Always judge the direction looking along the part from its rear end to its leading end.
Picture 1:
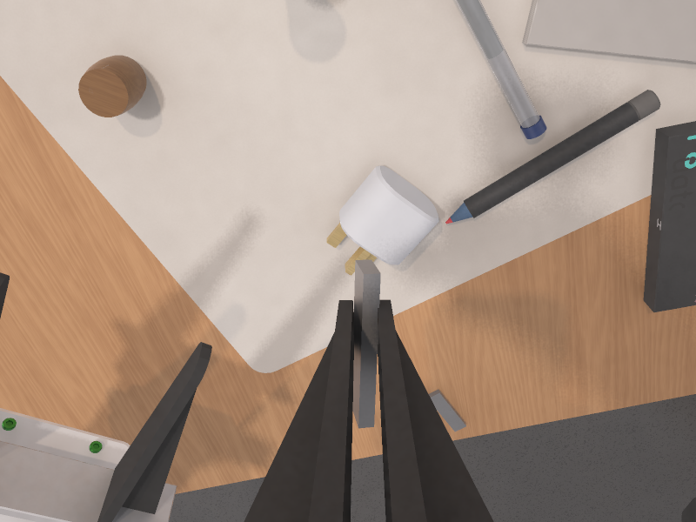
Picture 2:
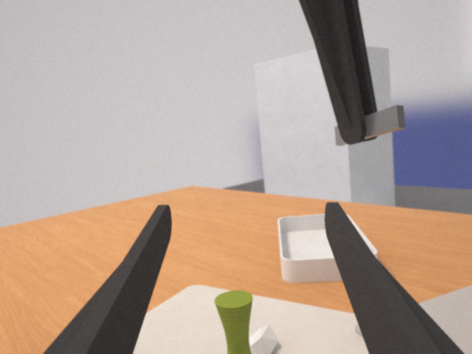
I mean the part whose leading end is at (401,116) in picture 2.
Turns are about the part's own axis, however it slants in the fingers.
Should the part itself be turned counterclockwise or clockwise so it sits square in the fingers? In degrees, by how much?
clockwise, 11.6 degrees
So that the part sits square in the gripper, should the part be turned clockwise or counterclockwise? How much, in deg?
clockwise, 11.6 degrees
